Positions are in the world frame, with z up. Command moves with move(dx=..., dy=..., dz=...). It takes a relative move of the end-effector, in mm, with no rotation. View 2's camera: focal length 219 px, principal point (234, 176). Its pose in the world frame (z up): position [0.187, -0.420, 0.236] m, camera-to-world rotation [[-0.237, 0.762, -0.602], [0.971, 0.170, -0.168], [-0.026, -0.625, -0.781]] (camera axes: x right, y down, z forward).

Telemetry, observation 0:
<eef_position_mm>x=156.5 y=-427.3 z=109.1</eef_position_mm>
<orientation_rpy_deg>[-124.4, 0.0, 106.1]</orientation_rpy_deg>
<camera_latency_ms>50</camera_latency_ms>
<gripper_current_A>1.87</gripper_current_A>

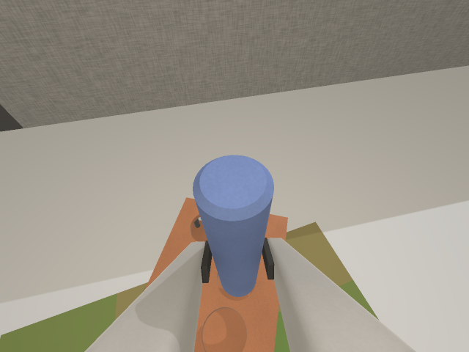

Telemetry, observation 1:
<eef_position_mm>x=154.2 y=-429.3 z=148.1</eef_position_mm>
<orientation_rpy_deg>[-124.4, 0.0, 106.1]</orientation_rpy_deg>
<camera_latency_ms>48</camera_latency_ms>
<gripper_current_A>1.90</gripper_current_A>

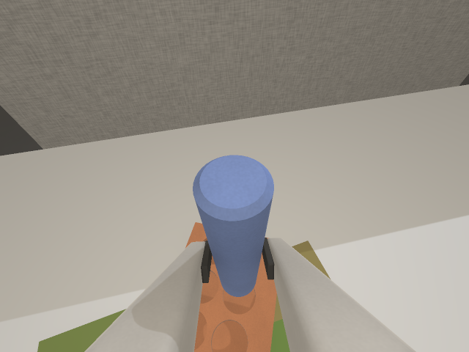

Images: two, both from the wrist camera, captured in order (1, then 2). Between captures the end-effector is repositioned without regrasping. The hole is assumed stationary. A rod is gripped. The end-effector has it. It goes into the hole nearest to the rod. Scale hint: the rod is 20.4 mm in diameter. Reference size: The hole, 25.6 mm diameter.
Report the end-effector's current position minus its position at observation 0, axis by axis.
x=-2.3 y=-2.0 z=39.0
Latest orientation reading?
[-124.4, 0.0, 106.1]
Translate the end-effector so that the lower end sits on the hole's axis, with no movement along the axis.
move(dx=-1.2, dy=-0.4, dz=0.0)
